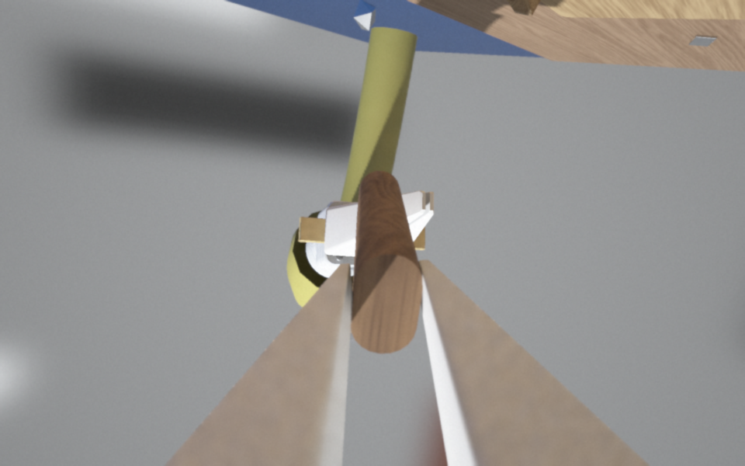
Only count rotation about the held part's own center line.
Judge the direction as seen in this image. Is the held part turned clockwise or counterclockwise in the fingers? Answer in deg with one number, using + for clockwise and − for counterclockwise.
9
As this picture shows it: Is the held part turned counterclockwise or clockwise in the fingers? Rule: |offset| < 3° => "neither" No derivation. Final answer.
clockwise
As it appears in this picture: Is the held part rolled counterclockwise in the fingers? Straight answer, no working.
no
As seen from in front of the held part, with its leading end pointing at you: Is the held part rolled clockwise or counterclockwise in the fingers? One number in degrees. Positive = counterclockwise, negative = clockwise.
9
